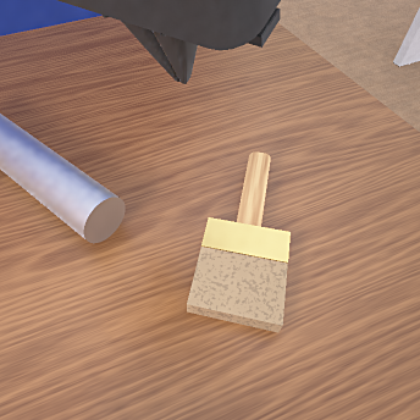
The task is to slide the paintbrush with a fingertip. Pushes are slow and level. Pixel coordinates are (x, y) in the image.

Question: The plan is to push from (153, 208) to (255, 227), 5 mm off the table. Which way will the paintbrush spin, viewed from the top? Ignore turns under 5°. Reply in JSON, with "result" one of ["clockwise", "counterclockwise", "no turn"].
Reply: {"result": "clockwise"}
